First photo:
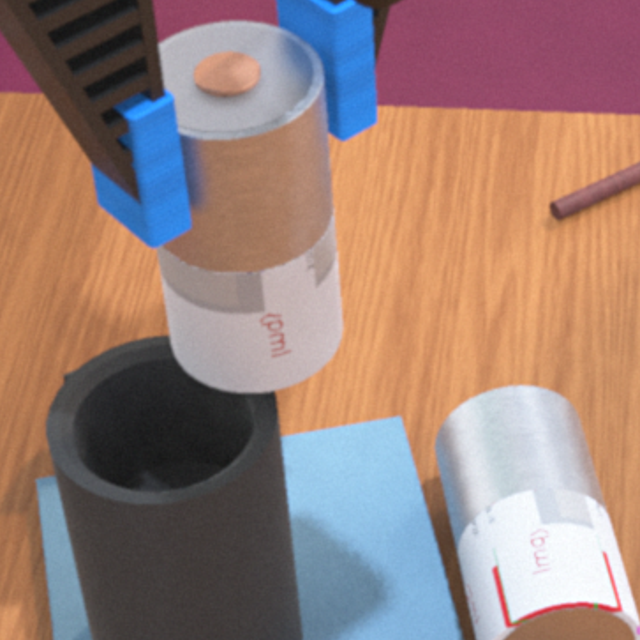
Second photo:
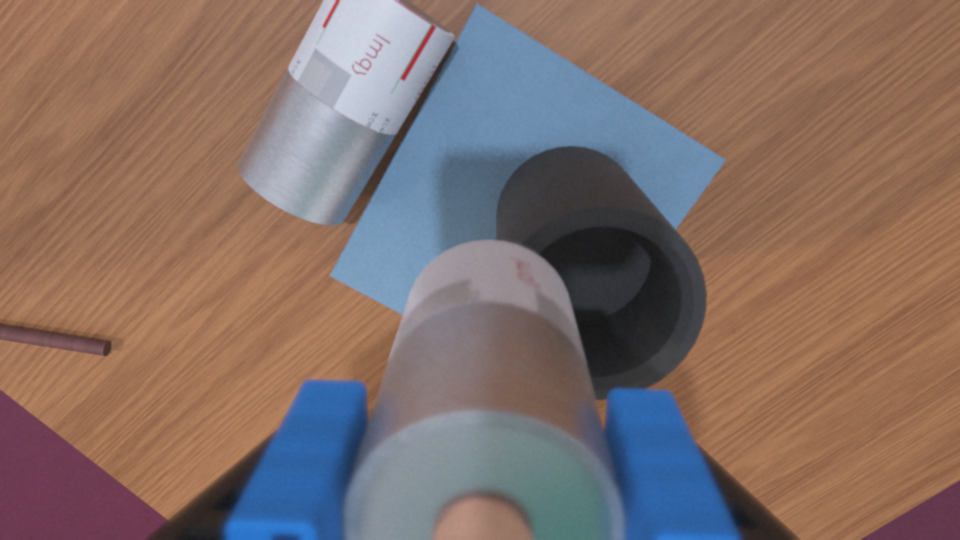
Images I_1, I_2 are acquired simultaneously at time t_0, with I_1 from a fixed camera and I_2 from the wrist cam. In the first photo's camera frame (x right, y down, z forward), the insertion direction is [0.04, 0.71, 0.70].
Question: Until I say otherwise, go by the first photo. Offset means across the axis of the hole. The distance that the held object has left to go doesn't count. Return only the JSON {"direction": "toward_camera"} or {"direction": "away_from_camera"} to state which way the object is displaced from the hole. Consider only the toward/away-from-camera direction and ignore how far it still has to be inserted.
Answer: {"direction": "away_from_camera"}

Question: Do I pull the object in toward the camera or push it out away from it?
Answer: Pull it in toward the camera, 12 mm.

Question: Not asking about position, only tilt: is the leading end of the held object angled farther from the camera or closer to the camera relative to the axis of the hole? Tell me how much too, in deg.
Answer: 0 deg

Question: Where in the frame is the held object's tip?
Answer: (257, 332)

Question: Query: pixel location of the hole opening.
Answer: (162, 416)

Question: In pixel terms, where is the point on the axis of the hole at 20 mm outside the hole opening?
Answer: (149, 340)

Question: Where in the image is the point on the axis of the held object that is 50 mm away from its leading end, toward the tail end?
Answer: (233, 127)

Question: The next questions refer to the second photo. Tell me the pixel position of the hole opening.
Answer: (600, 308)

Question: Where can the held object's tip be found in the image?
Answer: (488, 317)

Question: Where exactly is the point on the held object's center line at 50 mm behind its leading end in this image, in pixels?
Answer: (484, 475)

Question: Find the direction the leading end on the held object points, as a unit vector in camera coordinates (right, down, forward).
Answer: [0.02, -0.35, 0.94]

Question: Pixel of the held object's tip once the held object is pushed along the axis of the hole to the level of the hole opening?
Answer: (489, 304)

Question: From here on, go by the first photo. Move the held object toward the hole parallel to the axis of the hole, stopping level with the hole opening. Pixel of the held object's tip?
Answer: (260, 357)

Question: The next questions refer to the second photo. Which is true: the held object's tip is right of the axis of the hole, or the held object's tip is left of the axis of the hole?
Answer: left
